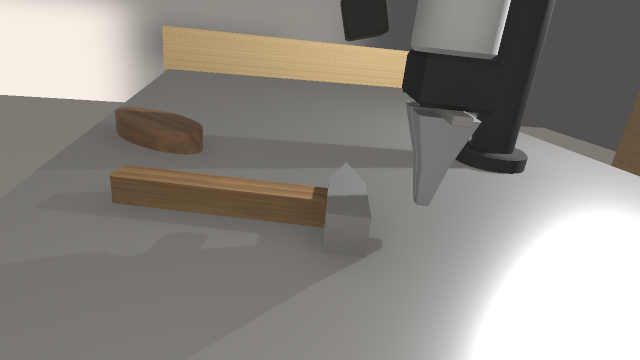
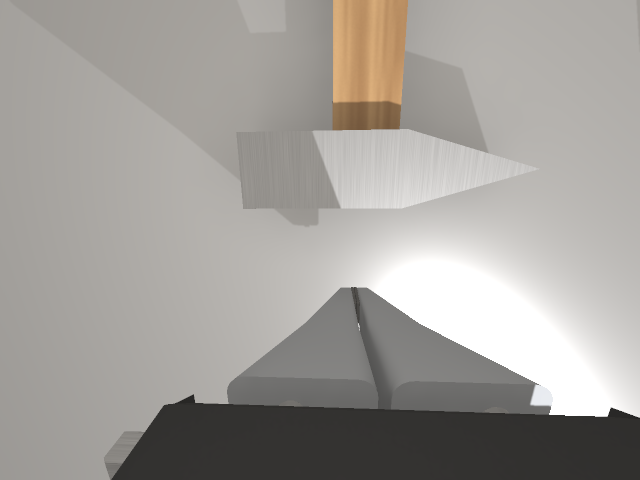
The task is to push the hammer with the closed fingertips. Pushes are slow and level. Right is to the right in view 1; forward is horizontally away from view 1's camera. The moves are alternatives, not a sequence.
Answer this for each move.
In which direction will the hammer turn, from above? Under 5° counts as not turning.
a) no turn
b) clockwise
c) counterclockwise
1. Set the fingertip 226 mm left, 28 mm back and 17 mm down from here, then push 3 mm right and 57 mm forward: b
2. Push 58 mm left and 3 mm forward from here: a
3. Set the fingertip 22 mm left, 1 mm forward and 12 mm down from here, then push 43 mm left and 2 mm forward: a
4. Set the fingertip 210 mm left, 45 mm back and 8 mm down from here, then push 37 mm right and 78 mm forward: b
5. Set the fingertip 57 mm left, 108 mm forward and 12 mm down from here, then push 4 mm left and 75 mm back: b
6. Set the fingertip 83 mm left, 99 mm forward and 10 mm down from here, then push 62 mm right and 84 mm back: b
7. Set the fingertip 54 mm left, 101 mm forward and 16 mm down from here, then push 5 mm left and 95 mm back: b
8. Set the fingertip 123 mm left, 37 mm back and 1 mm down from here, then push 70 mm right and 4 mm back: c
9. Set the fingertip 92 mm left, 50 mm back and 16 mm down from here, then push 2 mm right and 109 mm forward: b
